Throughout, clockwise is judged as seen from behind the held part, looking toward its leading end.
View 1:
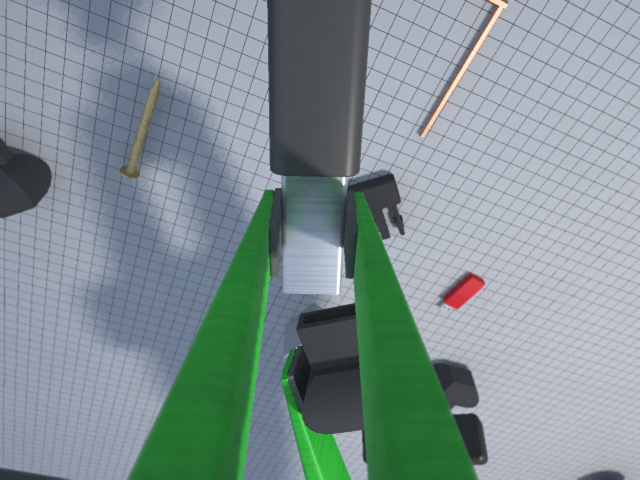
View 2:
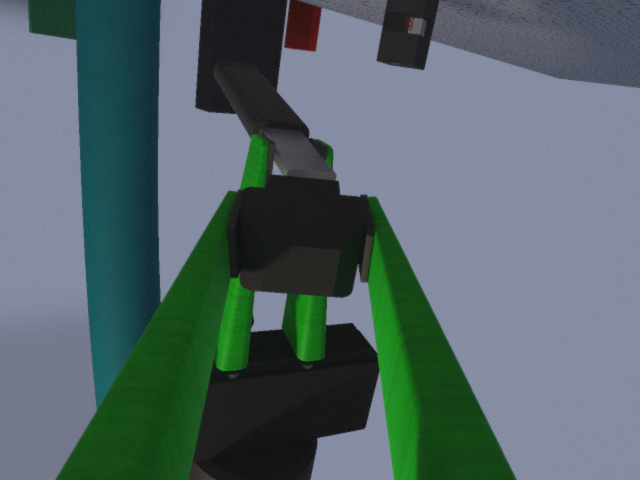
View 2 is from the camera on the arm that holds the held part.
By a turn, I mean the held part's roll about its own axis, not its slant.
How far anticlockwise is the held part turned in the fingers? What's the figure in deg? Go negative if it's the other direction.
-3
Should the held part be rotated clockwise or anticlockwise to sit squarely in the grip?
anticlockwise
